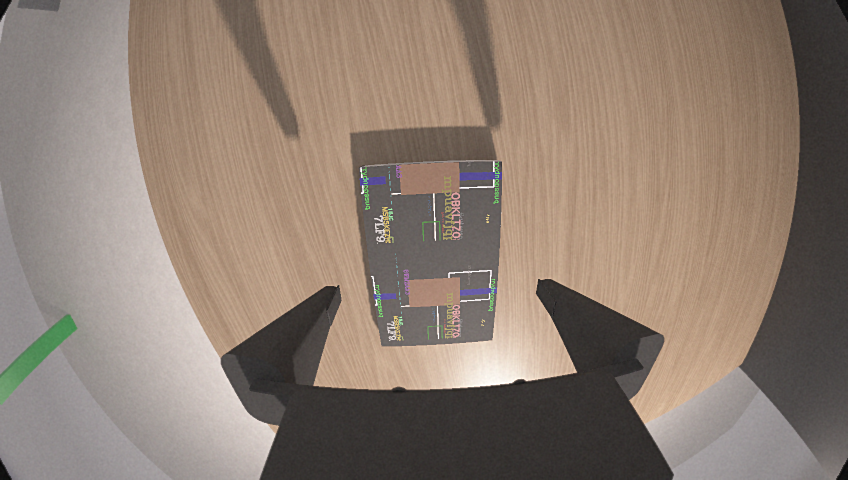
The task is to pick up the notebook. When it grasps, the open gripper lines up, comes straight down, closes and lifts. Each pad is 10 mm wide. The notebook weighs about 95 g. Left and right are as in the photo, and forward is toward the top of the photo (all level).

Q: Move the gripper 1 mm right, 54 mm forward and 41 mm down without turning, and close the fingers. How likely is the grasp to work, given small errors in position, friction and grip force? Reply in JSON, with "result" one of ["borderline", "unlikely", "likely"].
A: {"result": "likely"}

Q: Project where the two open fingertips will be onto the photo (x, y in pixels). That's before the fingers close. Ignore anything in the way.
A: [350, 179] and [524, 176]
